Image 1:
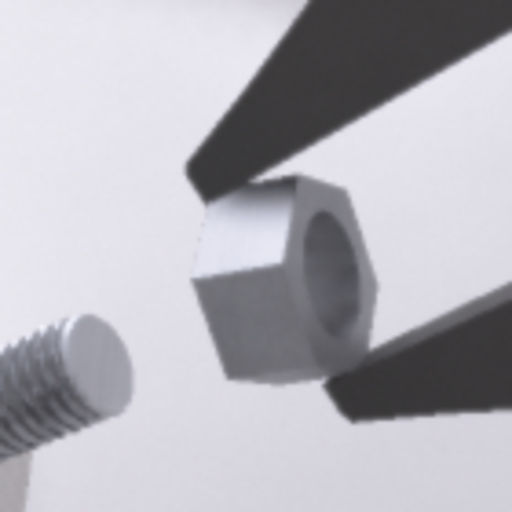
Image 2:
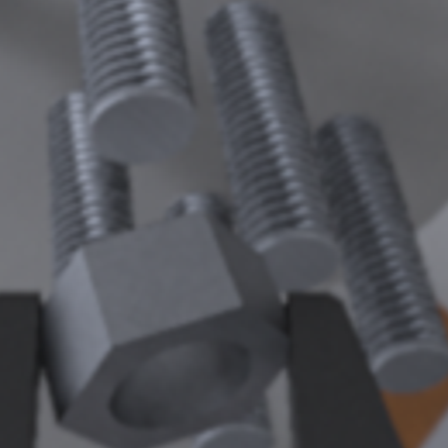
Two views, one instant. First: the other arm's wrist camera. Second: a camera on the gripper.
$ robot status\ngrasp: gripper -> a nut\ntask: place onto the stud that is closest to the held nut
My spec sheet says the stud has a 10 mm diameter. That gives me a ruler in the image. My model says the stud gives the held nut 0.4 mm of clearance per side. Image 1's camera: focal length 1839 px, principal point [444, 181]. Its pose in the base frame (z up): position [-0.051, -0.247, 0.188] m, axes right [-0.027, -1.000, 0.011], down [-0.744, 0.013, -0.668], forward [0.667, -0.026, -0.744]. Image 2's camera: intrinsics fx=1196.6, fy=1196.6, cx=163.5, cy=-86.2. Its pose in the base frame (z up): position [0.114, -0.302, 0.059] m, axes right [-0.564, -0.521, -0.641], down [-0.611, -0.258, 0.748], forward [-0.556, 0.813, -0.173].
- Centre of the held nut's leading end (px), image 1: [243, 290]
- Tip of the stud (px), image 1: [101, 362]
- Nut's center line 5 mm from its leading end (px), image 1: [295, 281]
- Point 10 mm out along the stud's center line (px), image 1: [192, 324]
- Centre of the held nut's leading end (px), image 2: [147, 285]
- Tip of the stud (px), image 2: [142, 130]
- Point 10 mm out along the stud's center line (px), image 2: [153, 224]
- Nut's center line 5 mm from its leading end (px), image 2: [167, 342]
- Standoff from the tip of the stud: 15.9 mm
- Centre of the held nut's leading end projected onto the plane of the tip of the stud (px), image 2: [131, 129]
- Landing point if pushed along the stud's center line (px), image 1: [98, 351]

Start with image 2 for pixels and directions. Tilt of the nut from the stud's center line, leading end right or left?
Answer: Left

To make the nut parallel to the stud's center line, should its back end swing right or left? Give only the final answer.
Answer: Left

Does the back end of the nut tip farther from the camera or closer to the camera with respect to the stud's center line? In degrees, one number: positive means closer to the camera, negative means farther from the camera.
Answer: -2.1

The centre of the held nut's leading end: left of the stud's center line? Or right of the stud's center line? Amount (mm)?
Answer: 0.9 mm left

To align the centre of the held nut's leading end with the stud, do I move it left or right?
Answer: Right
